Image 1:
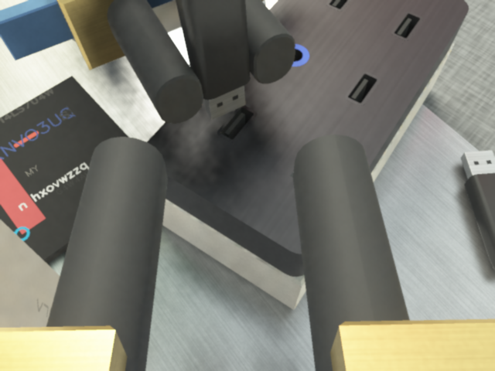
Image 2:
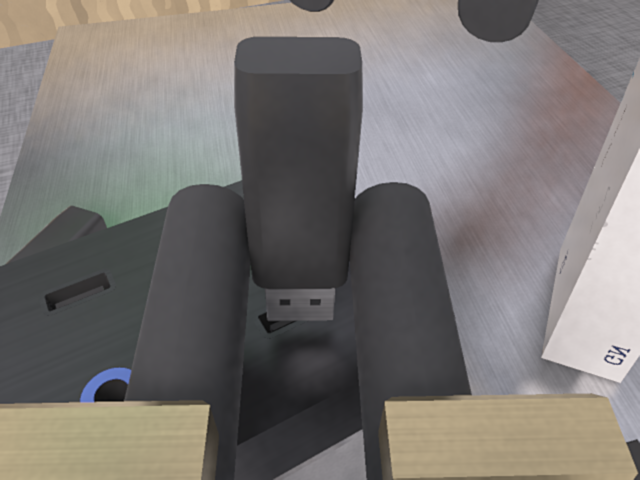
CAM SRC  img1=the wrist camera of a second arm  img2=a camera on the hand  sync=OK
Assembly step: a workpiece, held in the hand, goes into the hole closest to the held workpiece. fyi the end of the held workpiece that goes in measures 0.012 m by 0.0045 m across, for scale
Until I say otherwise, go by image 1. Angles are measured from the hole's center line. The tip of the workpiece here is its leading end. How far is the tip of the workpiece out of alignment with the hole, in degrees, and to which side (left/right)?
2.8 degrees, right
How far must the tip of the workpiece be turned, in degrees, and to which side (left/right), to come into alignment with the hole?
2.8 degrees, left
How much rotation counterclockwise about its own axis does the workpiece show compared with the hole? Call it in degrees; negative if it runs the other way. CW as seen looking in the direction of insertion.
-28.1
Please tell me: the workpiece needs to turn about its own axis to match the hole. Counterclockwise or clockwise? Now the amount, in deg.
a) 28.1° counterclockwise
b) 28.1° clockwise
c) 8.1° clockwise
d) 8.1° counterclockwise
a
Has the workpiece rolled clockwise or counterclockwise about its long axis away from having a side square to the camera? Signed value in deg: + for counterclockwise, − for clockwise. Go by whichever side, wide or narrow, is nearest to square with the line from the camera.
20.5
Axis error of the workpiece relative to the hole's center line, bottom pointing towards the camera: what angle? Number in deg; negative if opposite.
0.2
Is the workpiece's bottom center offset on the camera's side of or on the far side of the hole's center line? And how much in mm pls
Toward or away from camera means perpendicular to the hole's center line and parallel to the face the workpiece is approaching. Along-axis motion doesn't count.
far side, 2.5 mm
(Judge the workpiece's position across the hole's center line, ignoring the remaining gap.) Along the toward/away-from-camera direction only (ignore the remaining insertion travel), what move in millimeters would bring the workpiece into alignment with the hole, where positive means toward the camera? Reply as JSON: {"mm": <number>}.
{"mm": 2.5}
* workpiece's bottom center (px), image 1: (225, 107)
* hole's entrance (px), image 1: (237, 123)
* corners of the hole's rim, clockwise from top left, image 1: (241, 106), (254, 113), (232, 140), (219, 132)
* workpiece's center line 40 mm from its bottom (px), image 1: (211, 5)
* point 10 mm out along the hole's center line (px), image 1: (236, 103)
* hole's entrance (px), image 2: (291, 312)
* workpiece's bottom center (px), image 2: (300, 311)
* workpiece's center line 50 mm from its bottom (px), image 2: (298, 63)
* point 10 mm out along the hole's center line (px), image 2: (288, 278)
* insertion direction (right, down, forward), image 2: [0.02, 0.70, 0.71]
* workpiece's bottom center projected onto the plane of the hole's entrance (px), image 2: (301, 327)
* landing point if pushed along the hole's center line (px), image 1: (226, 117)
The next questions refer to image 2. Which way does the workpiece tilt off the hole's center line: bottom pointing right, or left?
left
